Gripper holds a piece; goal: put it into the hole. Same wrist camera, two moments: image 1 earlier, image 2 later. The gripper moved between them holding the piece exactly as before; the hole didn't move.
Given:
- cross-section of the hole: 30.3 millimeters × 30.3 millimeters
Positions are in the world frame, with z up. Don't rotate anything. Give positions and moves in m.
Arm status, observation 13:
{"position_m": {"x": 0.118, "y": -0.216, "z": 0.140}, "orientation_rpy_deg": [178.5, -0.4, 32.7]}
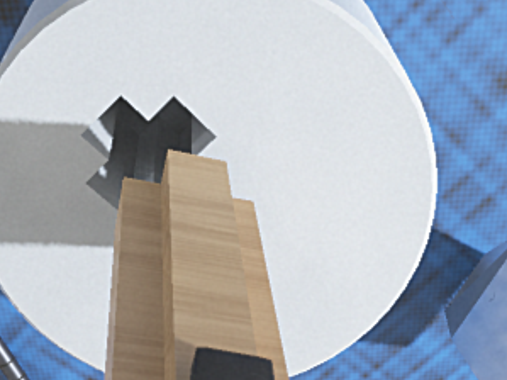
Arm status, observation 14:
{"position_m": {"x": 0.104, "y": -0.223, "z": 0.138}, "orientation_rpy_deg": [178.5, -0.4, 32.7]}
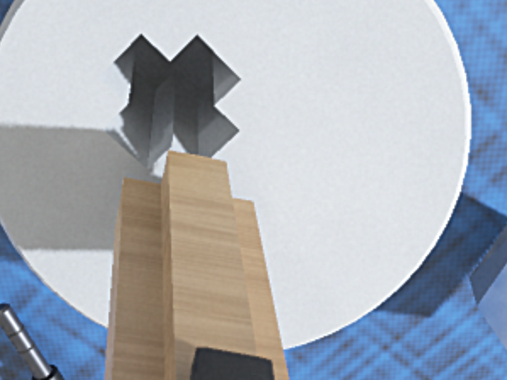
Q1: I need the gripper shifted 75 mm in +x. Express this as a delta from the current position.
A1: {"x": 0.075, "y": 0.000, "z": 0.000}

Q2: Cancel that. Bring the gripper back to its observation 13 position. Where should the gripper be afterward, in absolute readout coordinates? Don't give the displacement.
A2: {"x": 0.118, "y": -0.216, "z": 0.140}
